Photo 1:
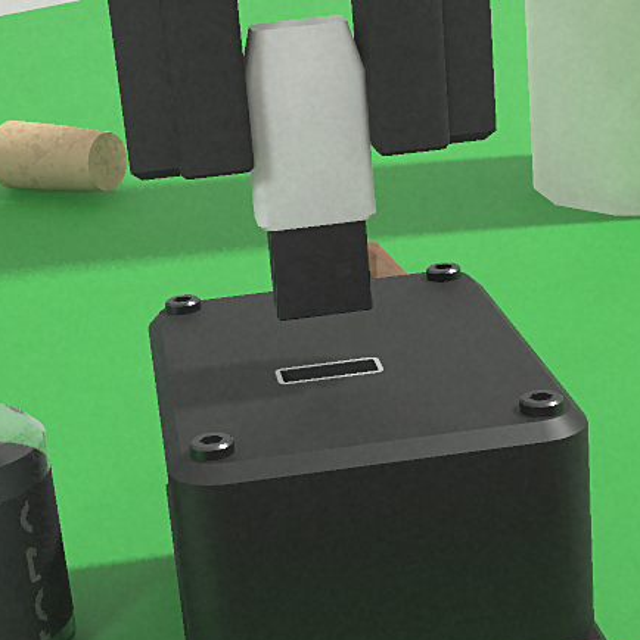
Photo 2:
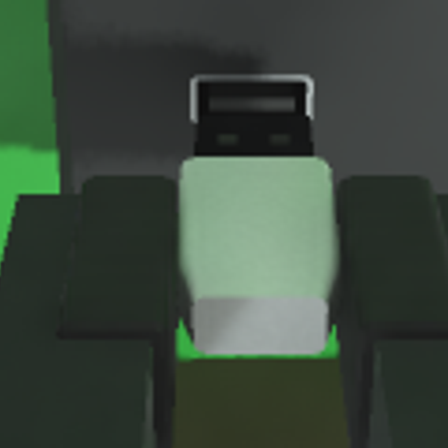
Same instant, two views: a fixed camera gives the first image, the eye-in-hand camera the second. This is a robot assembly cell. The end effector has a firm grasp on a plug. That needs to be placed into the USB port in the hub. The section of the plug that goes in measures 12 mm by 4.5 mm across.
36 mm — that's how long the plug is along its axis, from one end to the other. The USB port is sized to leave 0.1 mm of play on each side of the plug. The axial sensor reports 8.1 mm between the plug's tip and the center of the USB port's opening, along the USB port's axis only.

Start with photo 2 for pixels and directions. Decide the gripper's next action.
It's lined up and straight, so guide it straight in.
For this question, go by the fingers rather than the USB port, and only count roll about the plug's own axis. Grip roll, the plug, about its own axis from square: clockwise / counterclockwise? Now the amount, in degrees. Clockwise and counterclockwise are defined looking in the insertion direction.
0 degrees
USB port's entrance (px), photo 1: (329, 370)
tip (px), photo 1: (323, 310)
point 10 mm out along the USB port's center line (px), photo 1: (322, 296)
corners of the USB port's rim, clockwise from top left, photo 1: (279, 370), (373, 358), (379, 370), (283, 383)
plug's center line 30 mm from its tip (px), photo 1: (301, 72)
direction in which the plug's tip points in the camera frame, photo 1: [0.09, 0.92, 0.37]
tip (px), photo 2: (252, 133)
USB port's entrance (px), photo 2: (251, 100)
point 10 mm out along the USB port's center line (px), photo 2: (253, 141)
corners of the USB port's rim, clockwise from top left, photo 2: (195, 80), (307, 80), (306, 119), (196, 119)
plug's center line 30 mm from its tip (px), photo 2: (258, 287)
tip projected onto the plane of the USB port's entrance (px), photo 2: (251, 100)
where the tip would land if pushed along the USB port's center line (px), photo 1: (329, 370)
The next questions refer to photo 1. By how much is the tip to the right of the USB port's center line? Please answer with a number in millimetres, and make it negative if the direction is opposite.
0.0
